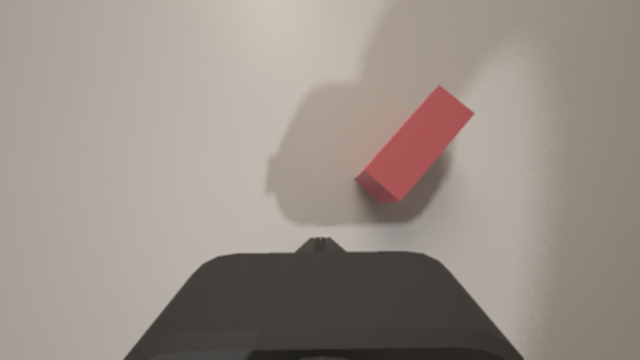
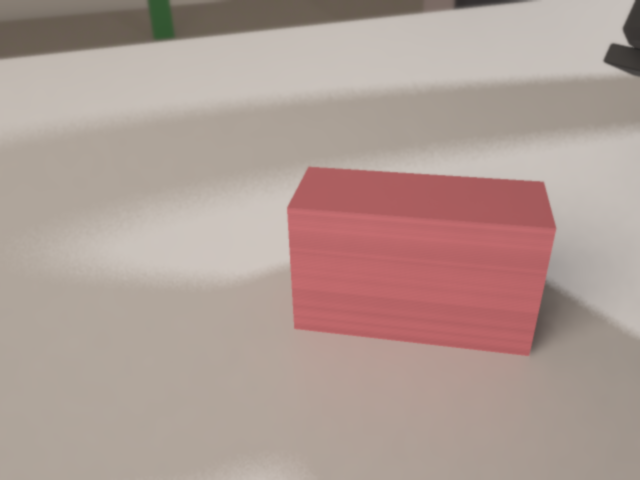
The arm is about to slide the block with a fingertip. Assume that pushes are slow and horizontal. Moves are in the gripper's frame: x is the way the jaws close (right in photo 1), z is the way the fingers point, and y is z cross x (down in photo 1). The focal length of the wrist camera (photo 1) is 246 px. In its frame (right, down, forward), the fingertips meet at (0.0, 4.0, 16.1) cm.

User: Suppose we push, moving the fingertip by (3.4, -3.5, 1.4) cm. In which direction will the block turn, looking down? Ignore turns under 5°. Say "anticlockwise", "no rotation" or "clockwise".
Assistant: no rotation
